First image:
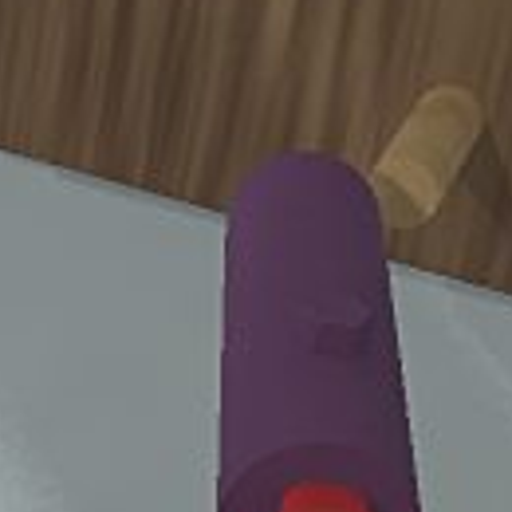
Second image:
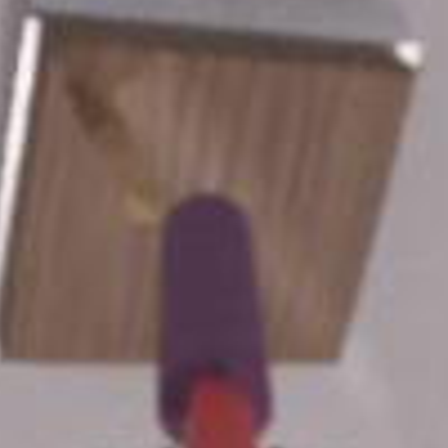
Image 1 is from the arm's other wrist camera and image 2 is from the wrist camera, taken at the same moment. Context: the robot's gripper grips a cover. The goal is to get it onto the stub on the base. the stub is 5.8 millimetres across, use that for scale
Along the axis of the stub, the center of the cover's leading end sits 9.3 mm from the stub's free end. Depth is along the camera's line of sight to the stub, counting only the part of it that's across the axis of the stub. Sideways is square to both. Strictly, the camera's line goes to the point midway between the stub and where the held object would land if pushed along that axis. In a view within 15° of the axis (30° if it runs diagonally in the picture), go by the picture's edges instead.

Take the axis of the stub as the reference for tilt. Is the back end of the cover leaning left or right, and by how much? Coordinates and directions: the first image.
Right, 15.4°

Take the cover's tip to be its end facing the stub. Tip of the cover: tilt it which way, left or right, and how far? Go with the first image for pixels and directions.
15.4° to the right

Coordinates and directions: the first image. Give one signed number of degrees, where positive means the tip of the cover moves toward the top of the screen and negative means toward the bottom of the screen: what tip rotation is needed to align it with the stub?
-4.7

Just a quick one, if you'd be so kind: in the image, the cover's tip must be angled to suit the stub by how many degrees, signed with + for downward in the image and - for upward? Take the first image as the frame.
+4.7°

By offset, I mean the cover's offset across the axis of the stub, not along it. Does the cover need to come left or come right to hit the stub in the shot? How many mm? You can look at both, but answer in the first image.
Right, 5.4 mm

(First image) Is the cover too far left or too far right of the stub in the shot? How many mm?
Left, 5.4 mm
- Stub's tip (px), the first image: (401, 192)
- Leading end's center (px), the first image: (303, 222)
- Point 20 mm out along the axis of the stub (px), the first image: (342, 284)
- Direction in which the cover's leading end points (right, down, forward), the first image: [0.00, -0.27, 0.96]
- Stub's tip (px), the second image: (146, 203)
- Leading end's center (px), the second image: (206, 232)
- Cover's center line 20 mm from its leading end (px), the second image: (210, 306)
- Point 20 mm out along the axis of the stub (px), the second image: (188, 279)
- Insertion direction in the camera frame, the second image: [-0.27, -0.33, 0.91]
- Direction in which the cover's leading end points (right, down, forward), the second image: [0.00, -0.27, 0.96]
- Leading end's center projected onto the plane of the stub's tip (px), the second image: (186, 200)
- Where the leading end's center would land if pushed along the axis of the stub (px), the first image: (332, 183)

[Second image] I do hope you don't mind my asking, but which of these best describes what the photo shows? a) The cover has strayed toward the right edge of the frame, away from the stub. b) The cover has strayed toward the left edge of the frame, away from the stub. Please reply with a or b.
a

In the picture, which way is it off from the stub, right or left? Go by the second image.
right

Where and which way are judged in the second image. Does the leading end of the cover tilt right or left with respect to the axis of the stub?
Right
